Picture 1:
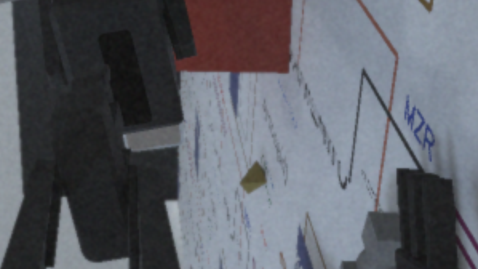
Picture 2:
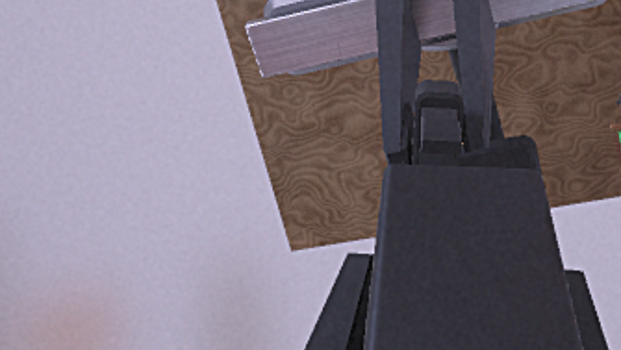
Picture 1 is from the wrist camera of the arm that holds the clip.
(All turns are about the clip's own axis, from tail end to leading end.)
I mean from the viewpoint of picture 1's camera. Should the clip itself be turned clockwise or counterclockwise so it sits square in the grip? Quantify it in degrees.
clockwise, 17°

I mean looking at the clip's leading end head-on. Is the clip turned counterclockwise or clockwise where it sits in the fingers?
clockwise

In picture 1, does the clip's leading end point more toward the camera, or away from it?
away
